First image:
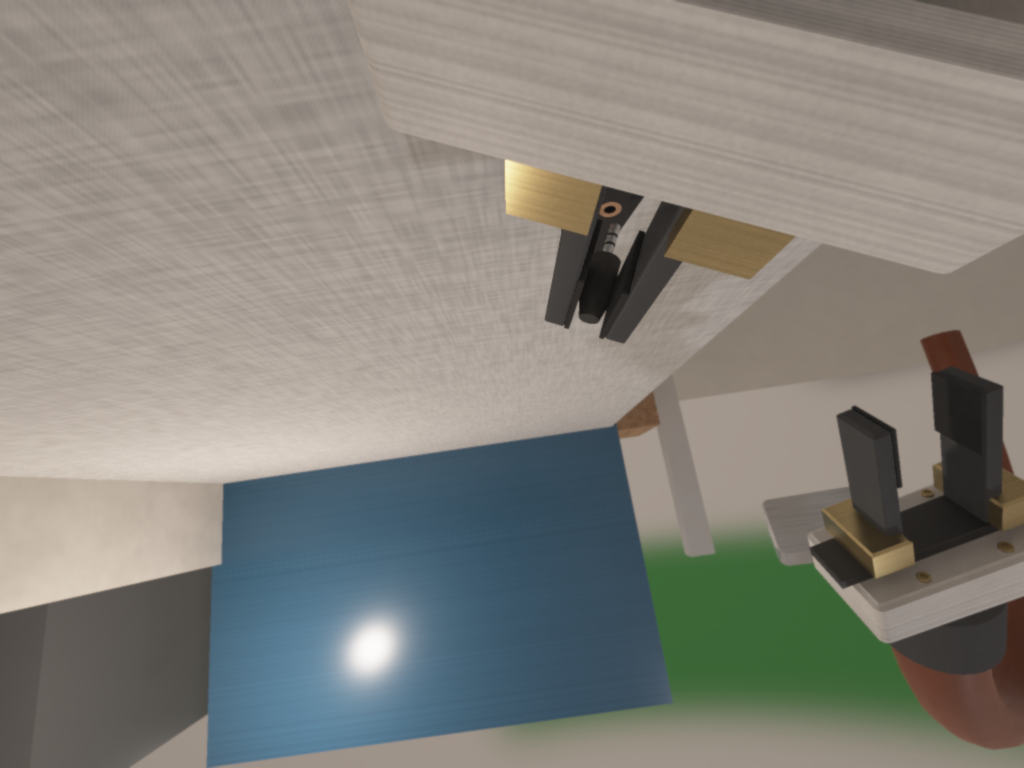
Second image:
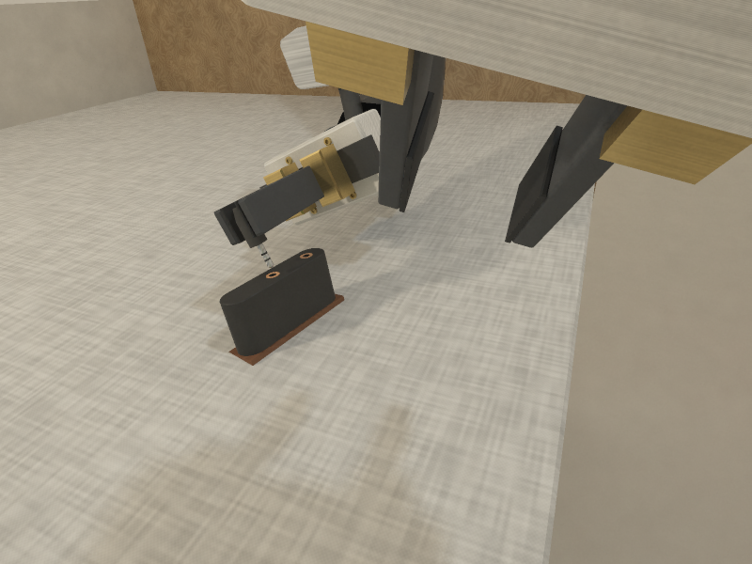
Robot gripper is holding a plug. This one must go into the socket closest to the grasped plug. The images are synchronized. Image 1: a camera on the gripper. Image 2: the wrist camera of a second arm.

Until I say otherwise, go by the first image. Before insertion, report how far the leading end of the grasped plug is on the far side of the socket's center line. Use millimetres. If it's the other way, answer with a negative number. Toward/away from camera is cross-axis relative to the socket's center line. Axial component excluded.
1.4
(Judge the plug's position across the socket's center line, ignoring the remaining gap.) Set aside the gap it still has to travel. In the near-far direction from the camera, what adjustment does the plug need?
Move it nearer the camera.
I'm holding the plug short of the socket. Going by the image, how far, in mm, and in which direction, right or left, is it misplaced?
1.5 mm, right
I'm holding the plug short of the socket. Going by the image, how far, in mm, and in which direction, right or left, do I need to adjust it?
1.5 mm, left
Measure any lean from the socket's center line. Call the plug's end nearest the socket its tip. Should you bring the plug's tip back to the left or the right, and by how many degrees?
The left, 16°
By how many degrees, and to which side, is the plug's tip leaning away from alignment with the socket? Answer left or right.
16 degrees, right
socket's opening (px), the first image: (609, 209)
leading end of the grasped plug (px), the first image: (615, 225)
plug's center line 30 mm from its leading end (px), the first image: (593, 303)
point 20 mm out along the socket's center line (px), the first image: (612, 262)
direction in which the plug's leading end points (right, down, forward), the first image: [0.30, -0.92, 0.26]
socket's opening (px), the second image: (272, 275)
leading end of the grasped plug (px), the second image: (271, 267)
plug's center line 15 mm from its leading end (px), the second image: (257, 242)
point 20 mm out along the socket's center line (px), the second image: (262, 240)
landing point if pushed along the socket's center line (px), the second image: (274, 276)
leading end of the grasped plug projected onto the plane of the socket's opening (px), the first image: (614, 211)
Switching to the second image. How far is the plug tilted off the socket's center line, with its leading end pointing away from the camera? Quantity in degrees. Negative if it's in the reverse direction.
-12
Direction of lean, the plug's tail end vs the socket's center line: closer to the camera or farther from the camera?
farther
